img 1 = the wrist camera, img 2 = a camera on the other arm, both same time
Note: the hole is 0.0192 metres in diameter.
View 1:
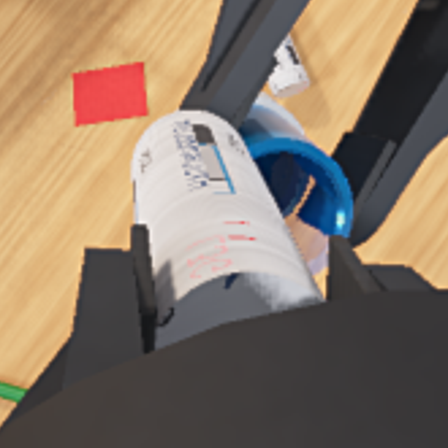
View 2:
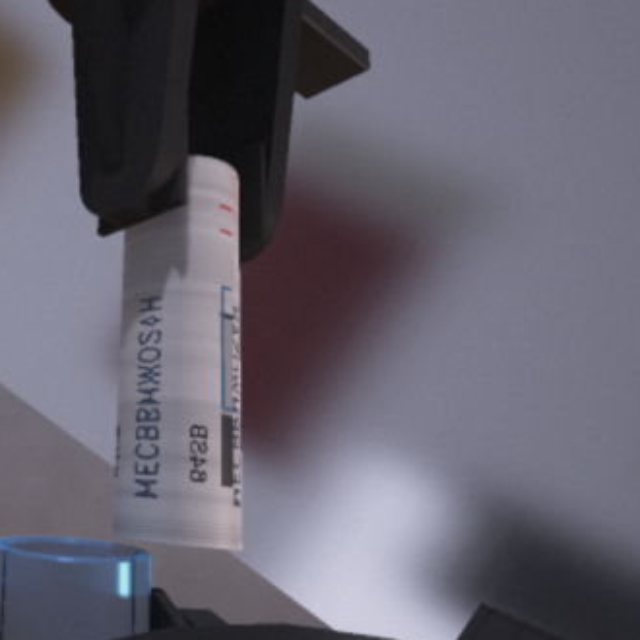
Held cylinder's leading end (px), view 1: (190, 169)
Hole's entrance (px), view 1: (282, 211)
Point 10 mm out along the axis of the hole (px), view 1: (300, 233)
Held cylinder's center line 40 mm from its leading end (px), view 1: (221, 276)
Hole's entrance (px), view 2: (68, 546)
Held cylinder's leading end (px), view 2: (175, 542)
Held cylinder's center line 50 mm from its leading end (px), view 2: (179, 240)
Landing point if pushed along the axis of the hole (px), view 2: (175, 549)
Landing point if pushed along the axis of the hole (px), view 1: (189, 167)
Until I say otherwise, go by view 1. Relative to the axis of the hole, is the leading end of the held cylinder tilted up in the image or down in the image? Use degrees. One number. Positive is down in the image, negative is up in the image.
-1.6
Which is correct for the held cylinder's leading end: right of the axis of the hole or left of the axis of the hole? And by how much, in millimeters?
Left, 15.2 mm
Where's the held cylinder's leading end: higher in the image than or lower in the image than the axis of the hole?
Higher
